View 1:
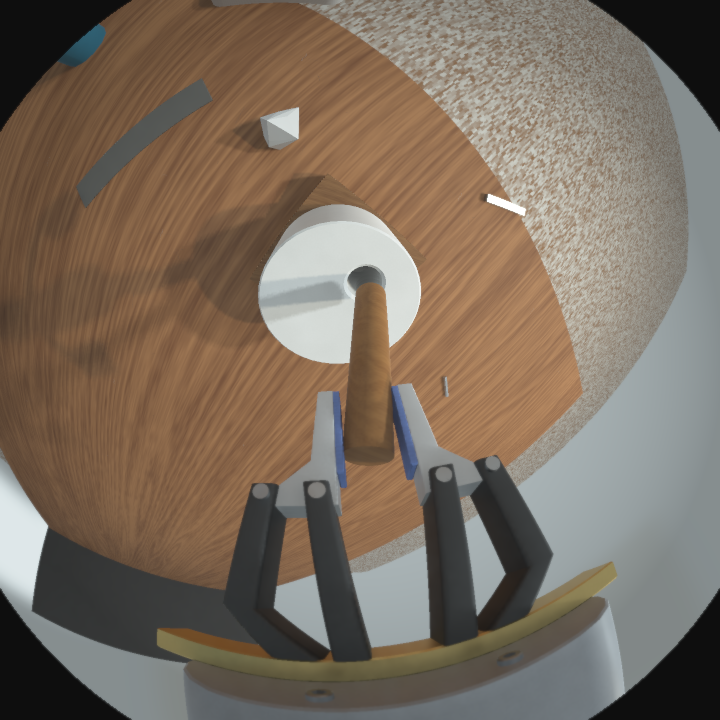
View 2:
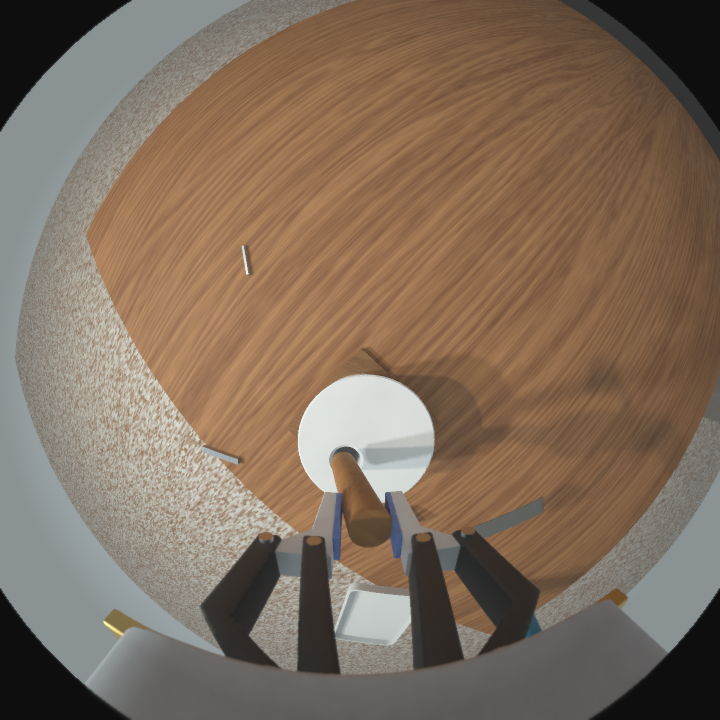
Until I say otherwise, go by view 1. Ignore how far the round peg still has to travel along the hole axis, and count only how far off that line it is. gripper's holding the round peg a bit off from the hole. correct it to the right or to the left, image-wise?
to the left
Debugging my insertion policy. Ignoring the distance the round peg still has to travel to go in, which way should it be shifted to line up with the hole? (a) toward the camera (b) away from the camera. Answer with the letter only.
a
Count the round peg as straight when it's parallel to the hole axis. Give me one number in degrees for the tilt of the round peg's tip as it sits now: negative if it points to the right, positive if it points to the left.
-8.6°
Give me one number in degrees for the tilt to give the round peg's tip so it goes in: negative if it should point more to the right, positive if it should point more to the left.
+8.6°
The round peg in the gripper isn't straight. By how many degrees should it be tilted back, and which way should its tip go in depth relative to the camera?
2.1°, tip away from the camera
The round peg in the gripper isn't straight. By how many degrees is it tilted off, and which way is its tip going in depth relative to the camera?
2.1°, tip toward the camera
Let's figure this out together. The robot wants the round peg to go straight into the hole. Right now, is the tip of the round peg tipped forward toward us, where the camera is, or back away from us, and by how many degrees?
Forward toward us, 2.1 degrees.
